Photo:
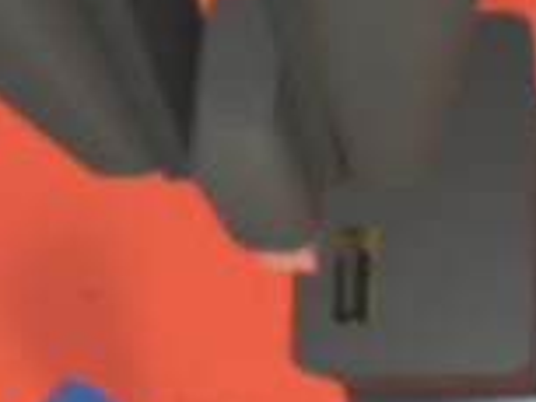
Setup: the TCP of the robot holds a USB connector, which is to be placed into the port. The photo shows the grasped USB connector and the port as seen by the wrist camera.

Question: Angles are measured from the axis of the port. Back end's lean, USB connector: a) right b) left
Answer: a

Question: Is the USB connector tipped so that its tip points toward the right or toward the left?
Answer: Its tip points toward the left.

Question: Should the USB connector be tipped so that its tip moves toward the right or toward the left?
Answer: Its tip should move toward the right.

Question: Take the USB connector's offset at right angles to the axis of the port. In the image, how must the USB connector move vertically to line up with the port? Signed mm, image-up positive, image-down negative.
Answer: +1.1 mm

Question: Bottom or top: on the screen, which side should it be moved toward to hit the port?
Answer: top

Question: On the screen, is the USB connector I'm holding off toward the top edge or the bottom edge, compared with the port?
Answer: bottom

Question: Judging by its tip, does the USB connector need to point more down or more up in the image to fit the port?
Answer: up

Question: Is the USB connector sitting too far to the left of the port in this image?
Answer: No

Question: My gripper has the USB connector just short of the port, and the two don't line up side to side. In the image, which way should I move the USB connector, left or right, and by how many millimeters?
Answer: Left, 3.7 mm
